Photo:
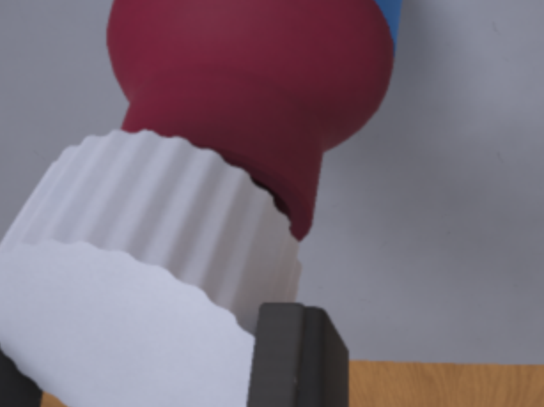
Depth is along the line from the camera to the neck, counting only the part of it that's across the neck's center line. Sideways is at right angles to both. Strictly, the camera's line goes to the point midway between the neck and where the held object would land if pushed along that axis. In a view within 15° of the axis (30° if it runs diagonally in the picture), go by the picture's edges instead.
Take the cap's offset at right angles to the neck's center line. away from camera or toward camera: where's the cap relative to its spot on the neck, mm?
toward camera, 12 mm
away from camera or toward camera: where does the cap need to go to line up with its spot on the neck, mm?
away from camera, 12 mm
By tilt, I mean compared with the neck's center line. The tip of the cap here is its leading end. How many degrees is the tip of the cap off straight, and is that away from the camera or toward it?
16°, away from the camera
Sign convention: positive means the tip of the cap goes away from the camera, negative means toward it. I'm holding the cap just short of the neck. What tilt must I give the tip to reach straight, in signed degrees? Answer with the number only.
-16
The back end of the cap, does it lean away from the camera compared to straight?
No
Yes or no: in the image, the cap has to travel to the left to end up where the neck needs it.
No
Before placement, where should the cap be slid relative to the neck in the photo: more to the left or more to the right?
It should be slid more to the right.
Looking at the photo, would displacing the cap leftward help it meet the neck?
No
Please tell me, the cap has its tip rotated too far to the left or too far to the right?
Too far to the right.
